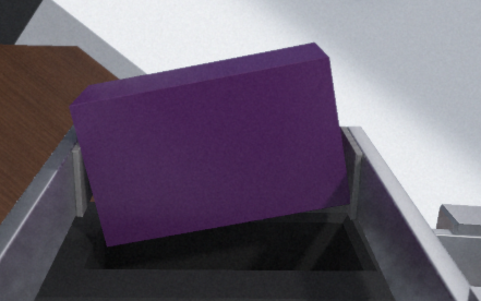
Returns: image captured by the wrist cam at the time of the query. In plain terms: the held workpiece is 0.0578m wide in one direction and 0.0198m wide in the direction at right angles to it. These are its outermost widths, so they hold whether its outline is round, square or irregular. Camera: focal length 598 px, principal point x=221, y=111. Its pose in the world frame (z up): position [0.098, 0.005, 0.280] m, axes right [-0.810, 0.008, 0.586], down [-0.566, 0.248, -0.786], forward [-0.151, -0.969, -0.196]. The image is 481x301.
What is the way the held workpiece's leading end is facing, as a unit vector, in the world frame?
[-0.73, -0.02, -0.68]
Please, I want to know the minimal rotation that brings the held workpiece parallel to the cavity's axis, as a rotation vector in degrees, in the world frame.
[0, -12, 0]
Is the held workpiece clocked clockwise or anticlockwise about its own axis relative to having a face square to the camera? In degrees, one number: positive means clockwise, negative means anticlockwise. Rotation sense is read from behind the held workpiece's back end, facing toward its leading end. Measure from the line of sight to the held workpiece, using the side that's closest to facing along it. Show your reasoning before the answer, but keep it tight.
Across its leading end, its midline runs from x=114, y=228 to x=342, y=187
Square to the camera, that would run from x=113, y=232 to x=340, y=184
So it's rolled about 4° clockwise
So: 4
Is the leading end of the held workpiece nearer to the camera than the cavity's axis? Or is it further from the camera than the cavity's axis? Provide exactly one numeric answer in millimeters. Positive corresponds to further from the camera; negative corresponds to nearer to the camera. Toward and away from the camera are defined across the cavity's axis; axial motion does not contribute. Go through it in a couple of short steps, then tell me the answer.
Leading end at x=227, y=208, cavity at x=223, y=238
Gap along the axis ≈ 6.5 mm
Pushed straight in, it lands at x=227, y=232
Its miss has a component of 6.1 px further from the camera
Scale that way ≈ 1.88 px/mm
Offset = 6.1 / 1.88 = 3.2 mm
So: 3.2
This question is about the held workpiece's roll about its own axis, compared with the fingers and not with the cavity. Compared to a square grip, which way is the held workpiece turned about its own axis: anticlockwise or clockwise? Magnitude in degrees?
0°
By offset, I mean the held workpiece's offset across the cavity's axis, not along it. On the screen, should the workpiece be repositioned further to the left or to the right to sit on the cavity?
It should be repositioned further to the left.
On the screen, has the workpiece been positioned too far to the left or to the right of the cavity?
It has been positioned too far to the right.
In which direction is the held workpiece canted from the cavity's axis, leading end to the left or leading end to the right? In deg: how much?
12° right
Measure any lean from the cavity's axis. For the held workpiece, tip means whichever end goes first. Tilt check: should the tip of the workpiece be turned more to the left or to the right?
left
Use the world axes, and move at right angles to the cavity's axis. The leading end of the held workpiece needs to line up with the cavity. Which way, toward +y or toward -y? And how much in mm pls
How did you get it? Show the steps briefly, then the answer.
Move to the right ≈ -0.8 mm, along [-0.82, 0.02, 0.58]
Move further from the camera ≈ -3.3 mm, along [0.00, -1.00, 0.03]
y: -0.8 × 0.02 + -3.3 × -1.0 = 3.3 mm
So: 3.3 mm +y
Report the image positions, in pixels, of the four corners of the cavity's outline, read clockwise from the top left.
x=102, y=213, x=342, y=216, x=366, y=266, x=81, y=264
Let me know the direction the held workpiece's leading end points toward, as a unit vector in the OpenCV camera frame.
[0.19, 0.95, 0.26]
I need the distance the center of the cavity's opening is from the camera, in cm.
15.0 cm
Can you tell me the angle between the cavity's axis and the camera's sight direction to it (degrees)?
62
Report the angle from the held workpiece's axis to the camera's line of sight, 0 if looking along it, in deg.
66
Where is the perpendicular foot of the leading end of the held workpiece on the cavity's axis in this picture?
x=224, y=213
